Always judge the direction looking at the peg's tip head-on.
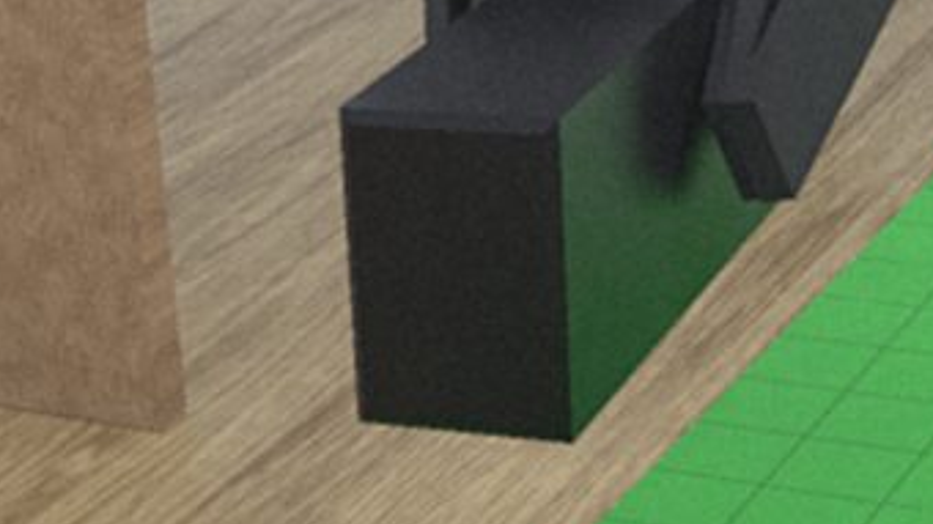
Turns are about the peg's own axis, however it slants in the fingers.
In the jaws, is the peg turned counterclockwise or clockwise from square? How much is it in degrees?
clockwise, 8 degrees
